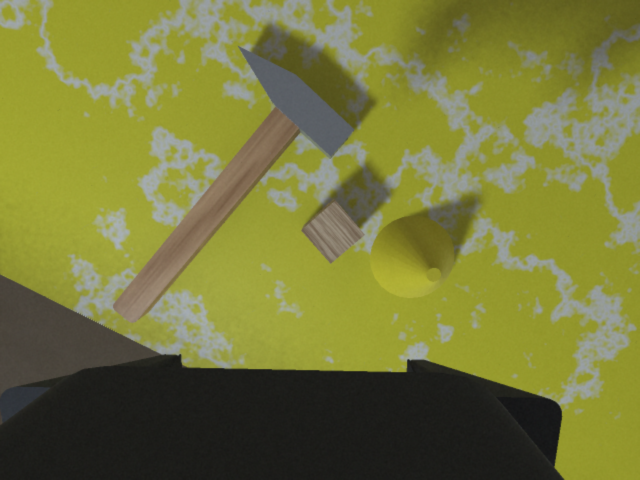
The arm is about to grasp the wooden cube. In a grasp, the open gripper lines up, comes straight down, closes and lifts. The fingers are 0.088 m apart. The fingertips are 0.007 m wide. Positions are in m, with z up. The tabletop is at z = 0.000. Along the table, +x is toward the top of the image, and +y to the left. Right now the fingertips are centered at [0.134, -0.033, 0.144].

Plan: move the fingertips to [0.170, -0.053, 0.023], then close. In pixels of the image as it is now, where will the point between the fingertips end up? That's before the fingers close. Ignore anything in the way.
[334, 230]

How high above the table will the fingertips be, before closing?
0.023 m

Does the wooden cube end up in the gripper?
Yes
